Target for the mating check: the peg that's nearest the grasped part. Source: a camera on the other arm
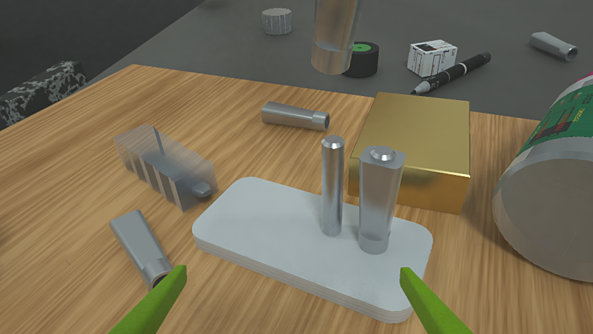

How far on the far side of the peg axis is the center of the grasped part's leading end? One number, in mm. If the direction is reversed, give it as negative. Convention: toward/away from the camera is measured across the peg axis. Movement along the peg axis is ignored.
0.4

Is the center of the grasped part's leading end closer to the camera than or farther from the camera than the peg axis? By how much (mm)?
0.4 mm farther

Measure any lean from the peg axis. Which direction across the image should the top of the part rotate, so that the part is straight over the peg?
Left

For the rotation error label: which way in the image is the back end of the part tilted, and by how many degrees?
Right, 7°

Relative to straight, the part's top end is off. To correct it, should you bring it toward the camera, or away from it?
away

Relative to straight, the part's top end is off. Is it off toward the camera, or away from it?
toward
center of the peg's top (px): (333, 139)
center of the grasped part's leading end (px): (330, 63)
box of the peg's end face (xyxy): [324, 134, 341, 143]
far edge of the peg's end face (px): (333, 134)
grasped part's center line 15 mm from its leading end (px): (336, 20)
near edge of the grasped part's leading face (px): (329, 74)
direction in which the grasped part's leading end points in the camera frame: [-0.07, 0.65, 0.76]
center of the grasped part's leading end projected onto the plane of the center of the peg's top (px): (329, 138)
